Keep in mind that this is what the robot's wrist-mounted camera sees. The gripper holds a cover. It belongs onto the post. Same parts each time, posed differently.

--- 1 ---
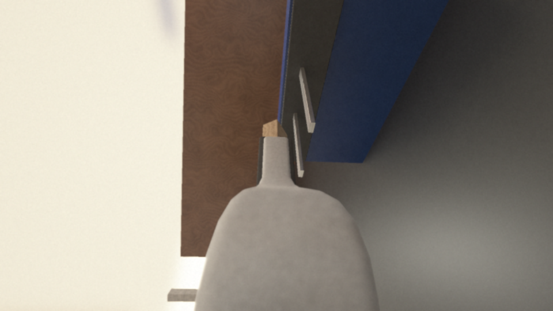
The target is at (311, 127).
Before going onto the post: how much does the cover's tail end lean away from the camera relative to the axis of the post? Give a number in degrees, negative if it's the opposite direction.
0
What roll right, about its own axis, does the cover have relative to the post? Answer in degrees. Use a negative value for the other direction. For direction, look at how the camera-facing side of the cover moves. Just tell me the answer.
-30
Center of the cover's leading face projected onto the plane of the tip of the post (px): (275, 129)

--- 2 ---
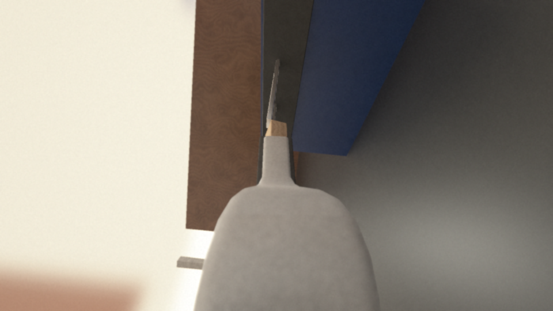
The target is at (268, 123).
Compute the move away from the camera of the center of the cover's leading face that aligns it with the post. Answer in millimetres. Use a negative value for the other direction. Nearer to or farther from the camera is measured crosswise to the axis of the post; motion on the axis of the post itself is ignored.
0.7
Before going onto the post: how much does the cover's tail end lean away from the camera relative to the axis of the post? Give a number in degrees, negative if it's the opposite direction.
-5
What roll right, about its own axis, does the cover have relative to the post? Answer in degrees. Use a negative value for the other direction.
14
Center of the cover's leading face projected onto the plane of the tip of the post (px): (276, 123)

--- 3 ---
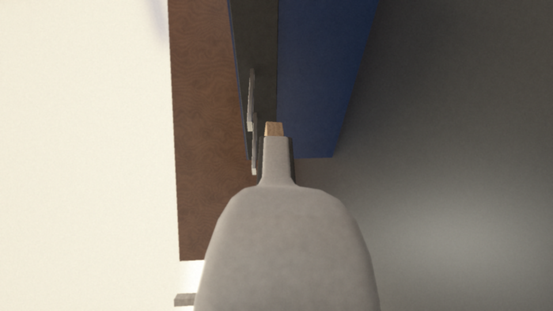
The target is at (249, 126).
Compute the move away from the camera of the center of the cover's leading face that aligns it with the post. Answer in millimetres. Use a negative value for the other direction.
1.1
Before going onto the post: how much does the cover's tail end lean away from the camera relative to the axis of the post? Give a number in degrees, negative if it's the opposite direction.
-2
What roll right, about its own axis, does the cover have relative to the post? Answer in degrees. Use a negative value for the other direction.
7
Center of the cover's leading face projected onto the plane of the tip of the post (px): (272, 124)

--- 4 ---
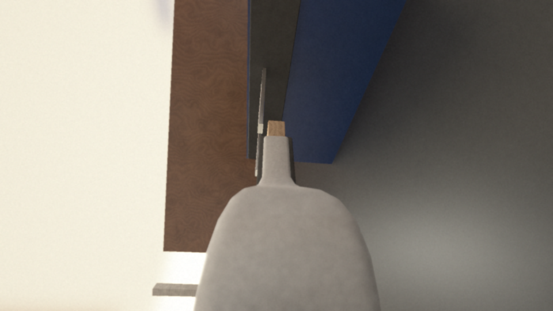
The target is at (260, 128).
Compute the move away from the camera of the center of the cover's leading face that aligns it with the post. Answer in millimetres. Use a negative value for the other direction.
1.0
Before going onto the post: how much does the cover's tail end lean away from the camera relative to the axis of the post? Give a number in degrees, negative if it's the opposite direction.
-1
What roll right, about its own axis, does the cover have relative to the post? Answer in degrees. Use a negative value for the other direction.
0
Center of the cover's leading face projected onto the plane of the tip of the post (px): (275, 127)

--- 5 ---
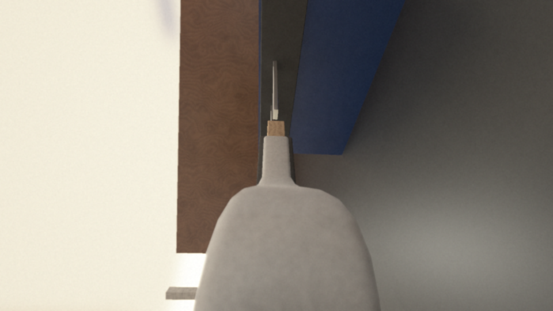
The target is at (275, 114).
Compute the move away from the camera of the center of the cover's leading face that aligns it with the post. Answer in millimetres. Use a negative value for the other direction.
0.0
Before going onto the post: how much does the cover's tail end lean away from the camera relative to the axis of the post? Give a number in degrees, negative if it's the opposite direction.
0
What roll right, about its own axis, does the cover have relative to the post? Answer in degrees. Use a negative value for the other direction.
0
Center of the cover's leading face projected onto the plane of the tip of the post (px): (275, 114)

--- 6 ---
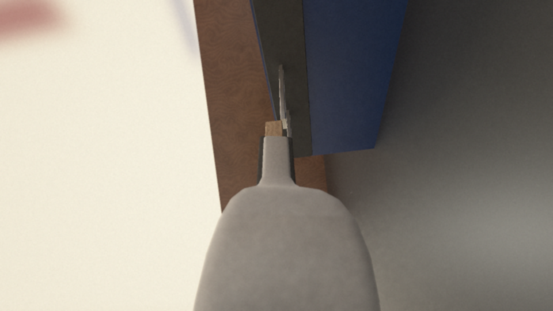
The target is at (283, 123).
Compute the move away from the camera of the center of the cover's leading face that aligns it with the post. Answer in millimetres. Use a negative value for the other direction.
-1.5
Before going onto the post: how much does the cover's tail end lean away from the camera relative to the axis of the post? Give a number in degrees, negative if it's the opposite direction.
0
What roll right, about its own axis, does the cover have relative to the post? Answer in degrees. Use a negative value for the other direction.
2
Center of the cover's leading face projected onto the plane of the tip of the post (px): (275, 126)

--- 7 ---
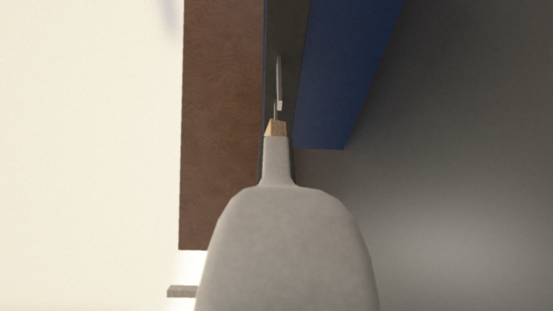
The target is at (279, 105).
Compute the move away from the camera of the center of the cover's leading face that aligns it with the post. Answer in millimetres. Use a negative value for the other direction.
0.1
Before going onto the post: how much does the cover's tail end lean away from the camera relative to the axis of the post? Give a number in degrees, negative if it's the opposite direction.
2
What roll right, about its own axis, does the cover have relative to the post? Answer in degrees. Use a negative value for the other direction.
15
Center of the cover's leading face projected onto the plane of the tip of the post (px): (274, 105)

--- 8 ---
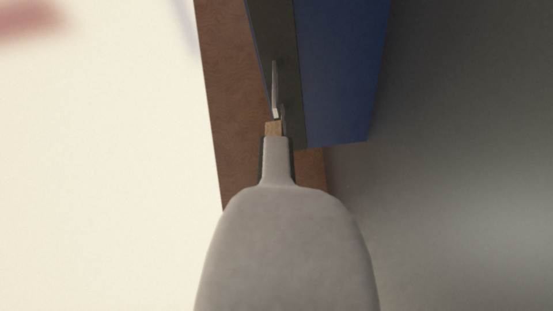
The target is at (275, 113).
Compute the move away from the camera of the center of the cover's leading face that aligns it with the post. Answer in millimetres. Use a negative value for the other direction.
0.0
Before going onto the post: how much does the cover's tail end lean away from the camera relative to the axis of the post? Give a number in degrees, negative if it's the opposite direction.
0
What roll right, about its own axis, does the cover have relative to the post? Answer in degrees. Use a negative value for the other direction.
0
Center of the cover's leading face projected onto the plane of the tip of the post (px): (275, 113)
